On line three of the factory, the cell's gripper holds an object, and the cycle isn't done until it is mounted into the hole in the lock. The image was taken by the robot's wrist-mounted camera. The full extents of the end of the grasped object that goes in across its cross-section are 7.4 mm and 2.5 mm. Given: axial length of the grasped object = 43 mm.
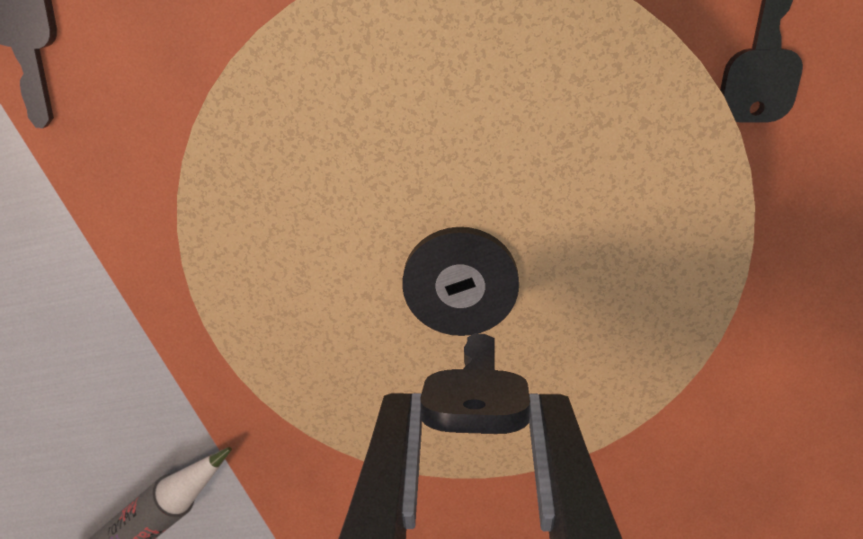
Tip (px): (479, 338)
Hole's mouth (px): (460, 286)
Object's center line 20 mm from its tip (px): (477, 370)
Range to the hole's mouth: 16.0 cm
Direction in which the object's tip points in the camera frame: [0.10, -0.22, 0.97]
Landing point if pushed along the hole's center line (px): (478, 297)

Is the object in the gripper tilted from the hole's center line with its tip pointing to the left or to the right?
Right

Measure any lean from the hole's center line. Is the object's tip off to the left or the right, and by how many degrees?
The right, 2.1°

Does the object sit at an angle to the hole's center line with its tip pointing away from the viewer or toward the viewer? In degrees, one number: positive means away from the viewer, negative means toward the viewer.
13.6

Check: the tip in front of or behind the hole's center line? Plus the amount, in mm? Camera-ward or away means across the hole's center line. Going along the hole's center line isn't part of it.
3.4 mm behind

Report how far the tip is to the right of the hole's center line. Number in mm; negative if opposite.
5.0

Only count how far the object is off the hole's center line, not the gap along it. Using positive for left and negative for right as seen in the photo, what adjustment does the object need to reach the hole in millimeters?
+5.0 mm

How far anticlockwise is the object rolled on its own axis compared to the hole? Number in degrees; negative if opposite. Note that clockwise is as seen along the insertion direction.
-20.7

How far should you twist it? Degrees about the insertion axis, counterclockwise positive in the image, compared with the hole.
+20.7
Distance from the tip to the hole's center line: 6.1 mm
